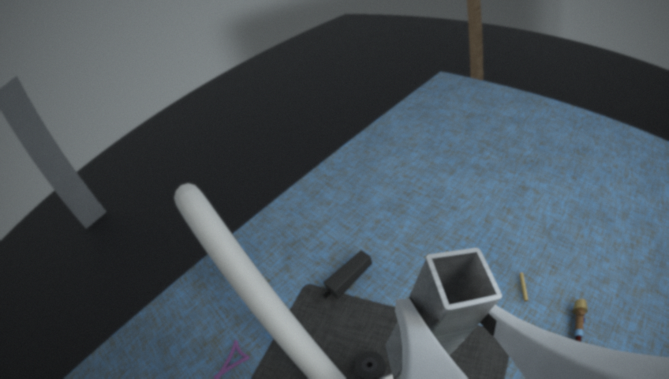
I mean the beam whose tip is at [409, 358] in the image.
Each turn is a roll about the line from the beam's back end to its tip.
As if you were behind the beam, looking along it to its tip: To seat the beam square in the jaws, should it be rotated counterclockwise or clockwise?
Clockwise

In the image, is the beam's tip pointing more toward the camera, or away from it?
Away

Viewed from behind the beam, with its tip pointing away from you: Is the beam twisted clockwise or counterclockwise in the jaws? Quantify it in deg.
9 deg counterclockwise
